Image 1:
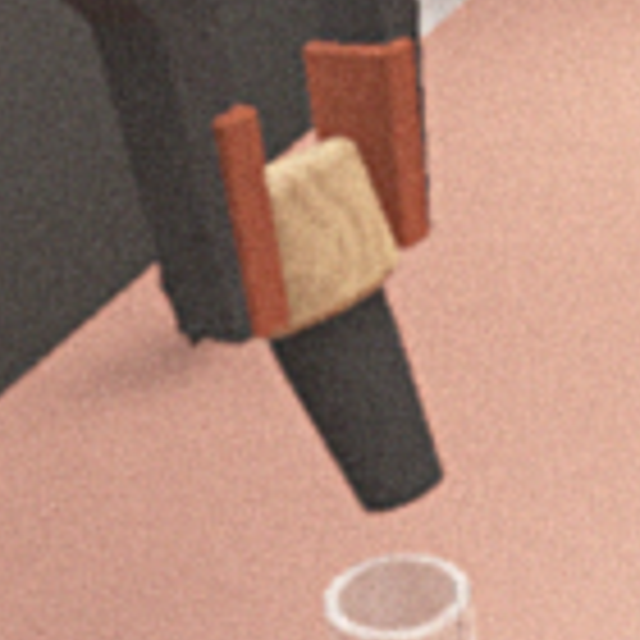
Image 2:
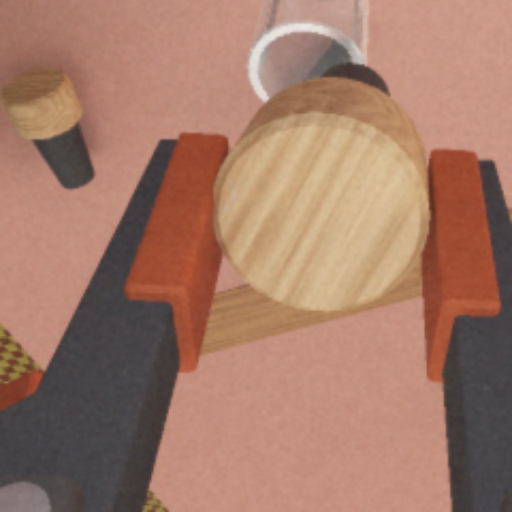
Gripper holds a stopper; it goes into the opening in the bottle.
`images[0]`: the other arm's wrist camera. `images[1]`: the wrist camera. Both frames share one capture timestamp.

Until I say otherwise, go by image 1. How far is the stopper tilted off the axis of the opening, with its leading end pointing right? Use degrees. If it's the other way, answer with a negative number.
16

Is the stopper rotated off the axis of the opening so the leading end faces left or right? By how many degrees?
16 deg right

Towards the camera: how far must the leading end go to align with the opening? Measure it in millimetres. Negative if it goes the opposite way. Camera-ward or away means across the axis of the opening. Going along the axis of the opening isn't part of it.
7.8

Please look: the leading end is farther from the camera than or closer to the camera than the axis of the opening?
Farther

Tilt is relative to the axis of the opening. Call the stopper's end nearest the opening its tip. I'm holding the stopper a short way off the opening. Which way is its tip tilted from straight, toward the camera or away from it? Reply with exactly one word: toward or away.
toward

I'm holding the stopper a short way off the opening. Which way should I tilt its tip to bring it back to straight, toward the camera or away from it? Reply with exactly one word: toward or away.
away
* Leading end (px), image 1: [402, 490]
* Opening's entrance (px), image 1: [396, 593]
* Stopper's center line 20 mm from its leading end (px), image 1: [340, 350]
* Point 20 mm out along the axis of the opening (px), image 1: [379, 460]
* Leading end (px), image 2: [351, 101]
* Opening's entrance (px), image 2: [306, 73]
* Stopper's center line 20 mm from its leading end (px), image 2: [339, 146]
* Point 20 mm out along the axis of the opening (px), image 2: [295, 149]
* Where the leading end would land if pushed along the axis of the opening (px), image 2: [353, 62]
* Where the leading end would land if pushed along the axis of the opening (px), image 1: [411, 559]
